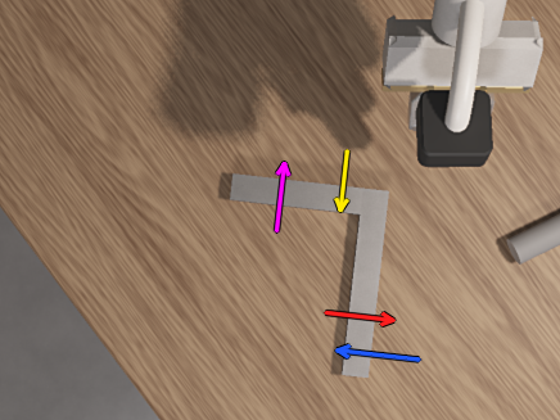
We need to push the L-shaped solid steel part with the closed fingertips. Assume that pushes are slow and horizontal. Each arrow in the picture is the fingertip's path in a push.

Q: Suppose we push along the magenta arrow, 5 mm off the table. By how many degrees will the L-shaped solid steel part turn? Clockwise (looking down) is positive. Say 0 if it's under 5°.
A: 23
